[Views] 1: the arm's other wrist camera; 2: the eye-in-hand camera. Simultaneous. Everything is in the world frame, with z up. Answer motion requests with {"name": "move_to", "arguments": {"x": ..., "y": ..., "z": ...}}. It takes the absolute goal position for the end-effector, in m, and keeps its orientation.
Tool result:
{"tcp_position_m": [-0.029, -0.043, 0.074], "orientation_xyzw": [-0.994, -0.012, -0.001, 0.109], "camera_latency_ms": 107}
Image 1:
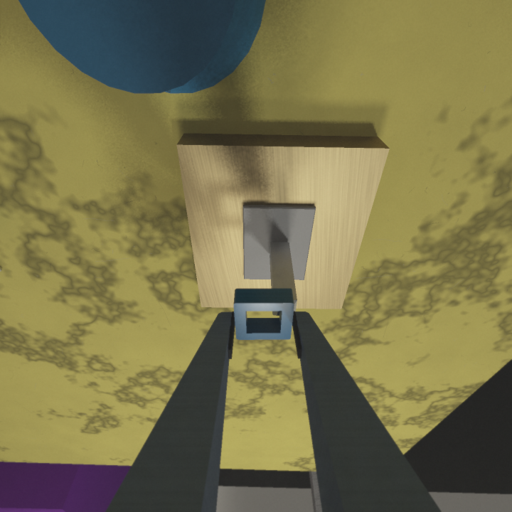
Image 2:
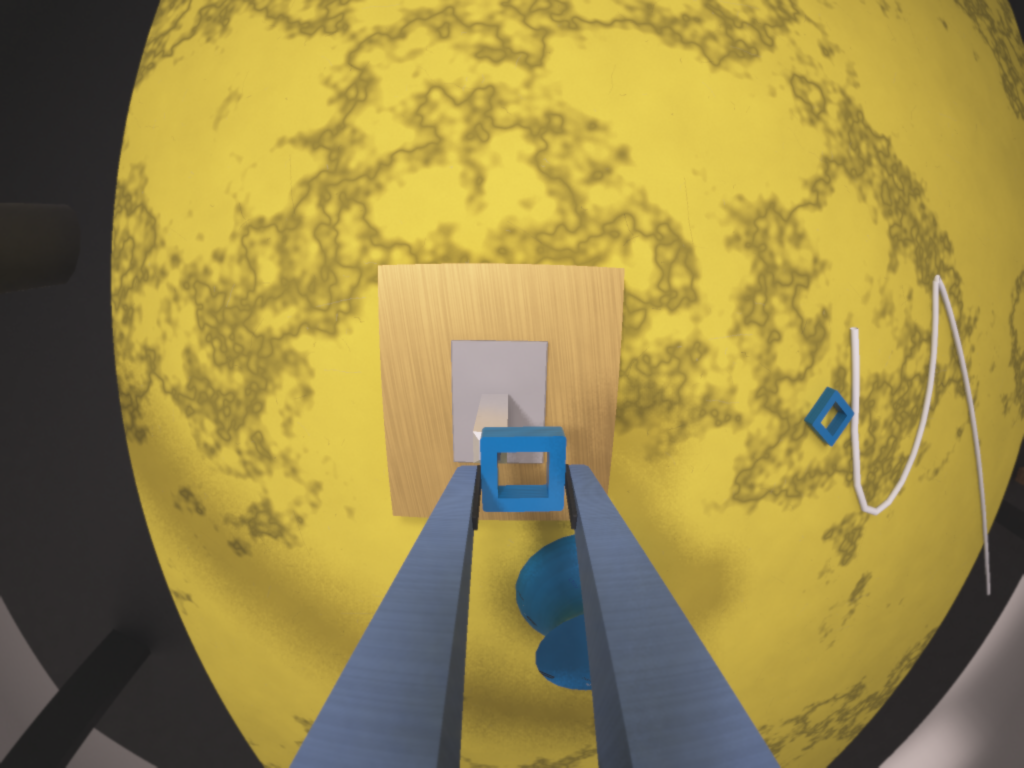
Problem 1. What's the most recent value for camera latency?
107 ms
